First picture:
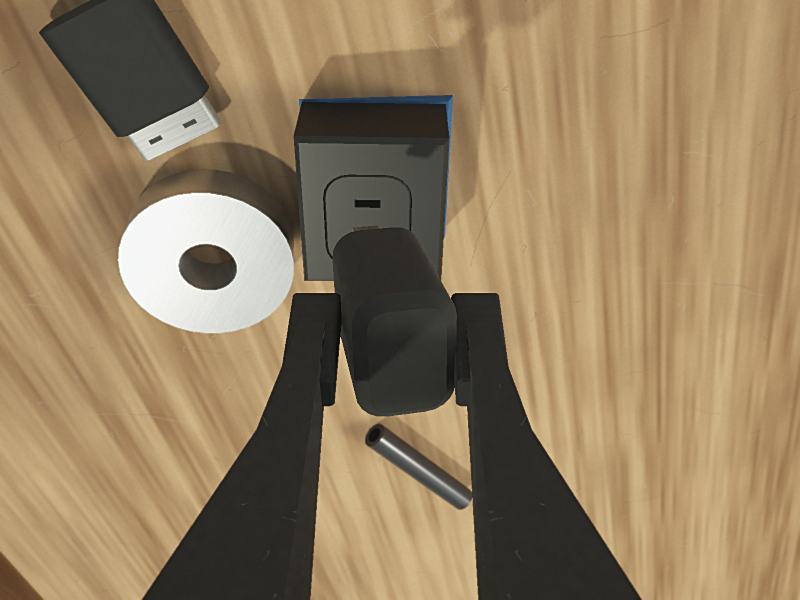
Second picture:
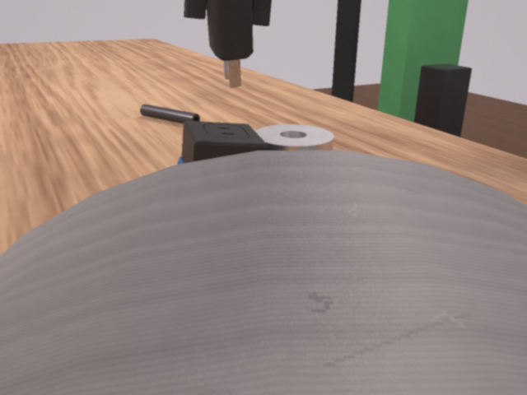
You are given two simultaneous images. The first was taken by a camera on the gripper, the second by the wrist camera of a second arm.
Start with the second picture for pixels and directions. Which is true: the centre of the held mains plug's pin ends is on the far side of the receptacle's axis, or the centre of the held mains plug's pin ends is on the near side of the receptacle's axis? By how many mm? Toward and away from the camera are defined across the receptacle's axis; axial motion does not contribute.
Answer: 10.0 mm to the near side
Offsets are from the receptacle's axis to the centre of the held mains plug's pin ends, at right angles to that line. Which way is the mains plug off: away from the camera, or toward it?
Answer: toward
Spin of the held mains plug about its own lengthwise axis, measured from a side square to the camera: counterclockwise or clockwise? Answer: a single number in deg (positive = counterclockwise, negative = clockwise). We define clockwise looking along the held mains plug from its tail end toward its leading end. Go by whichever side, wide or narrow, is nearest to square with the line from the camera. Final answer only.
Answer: 11
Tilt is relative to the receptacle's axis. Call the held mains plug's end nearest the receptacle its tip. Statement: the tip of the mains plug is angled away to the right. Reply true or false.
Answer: true
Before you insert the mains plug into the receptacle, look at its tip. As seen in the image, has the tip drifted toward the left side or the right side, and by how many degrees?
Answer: The right side, 8 degrees
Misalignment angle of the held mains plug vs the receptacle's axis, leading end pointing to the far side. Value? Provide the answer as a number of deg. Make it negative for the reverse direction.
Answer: 13
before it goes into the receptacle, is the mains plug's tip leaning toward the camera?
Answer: no
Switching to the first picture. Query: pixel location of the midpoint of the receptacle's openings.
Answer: (367, 222)
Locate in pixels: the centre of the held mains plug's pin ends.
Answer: (366, 252)
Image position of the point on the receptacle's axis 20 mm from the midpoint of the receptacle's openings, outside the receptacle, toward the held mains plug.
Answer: (365, 262)
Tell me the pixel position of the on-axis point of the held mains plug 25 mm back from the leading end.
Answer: (382, 296)
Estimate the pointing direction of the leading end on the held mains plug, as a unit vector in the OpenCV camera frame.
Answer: [-0.19, -0.44, 0.88]
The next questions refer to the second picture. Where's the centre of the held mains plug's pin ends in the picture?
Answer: (232, 82)
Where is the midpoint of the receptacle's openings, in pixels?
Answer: (225, 130)
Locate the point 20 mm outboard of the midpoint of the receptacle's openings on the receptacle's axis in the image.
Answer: (228, 96)
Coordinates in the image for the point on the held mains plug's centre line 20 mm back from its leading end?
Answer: (230, 46)
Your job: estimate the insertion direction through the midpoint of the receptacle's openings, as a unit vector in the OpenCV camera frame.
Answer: [-0.11, 0.93, 0.36]
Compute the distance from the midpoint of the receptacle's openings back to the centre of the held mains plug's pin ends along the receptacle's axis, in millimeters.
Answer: 29.8
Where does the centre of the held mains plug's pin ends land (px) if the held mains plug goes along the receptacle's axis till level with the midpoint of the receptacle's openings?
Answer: (228, 135)
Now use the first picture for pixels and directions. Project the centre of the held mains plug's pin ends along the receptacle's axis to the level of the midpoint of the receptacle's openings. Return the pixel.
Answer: (369, 192)
